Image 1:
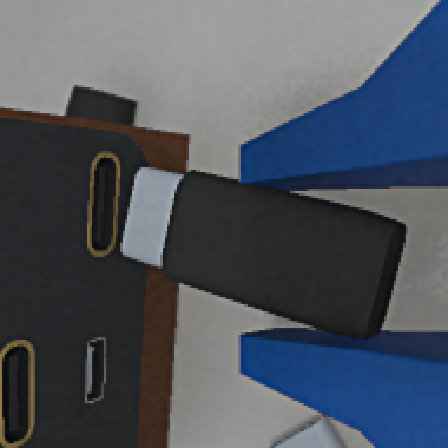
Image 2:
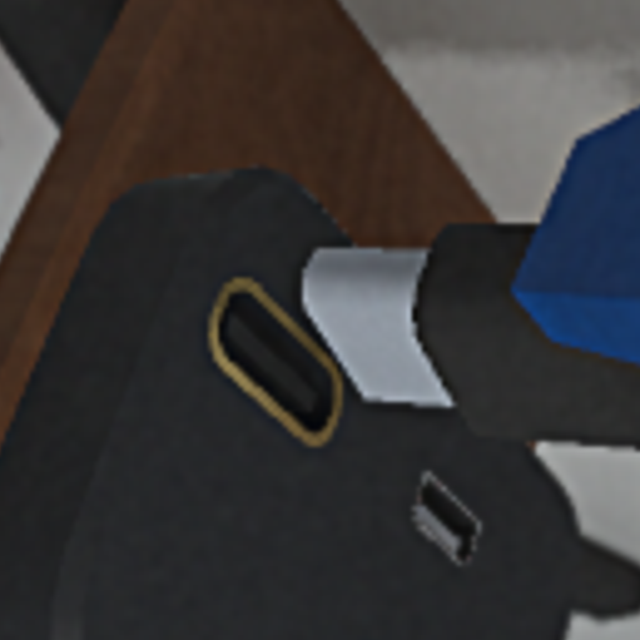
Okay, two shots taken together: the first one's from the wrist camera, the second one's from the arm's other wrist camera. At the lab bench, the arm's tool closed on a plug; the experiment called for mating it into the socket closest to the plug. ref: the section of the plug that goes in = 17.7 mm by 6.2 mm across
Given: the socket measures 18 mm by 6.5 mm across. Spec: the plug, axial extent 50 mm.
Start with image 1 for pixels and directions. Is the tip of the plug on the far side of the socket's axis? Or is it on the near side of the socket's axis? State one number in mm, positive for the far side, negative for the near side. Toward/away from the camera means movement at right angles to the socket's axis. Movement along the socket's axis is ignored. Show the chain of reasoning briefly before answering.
Image 1: tip at (137, 212), socket at (103, 204)
Image 2: tip at (344, 326), socket at (279, 364)
Let g be the gap along the axis, d the offset away from image 1's camera, and s the offset downward in image 1
s ≈ 0.7 mm
In image 1 it looks 6.6 mm out along the axis: 0.77 g + 0.64 d = 6.6
In image 2 it looks -3.3 mm across the axis (down is positive): -0.82 d + 0.57 s = -3.3
Solving: g = 4.8 mm, d = 4.5 mm
Final answer: +4.5
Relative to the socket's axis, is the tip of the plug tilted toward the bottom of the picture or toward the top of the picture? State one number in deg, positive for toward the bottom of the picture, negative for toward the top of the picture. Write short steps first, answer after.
Tip at (137, 212)
50 mm back along its center line: (387, 282)
If it were straight, that would be at (394, 243)
The difference has a component of 39.7 px toward the bottom of the picture
At about 6.39 px/mm, that's 39.7 / 6.39 = 6.2 mm
Its rear end leans asin(6.2 / 50) = 7° that way, so its tip points toward the top of the picture
Final answer: -7
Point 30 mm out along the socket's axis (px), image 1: (242, 219)
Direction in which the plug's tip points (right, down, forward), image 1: [-0.82, -0.25, 0.51]
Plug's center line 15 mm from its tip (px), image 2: (502, 335)
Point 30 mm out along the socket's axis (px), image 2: (592, 361)
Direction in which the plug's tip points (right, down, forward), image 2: [-0.92, -0.06, 0.38]
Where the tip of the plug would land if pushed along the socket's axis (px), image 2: (301, 327)
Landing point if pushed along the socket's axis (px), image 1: (117, 209)
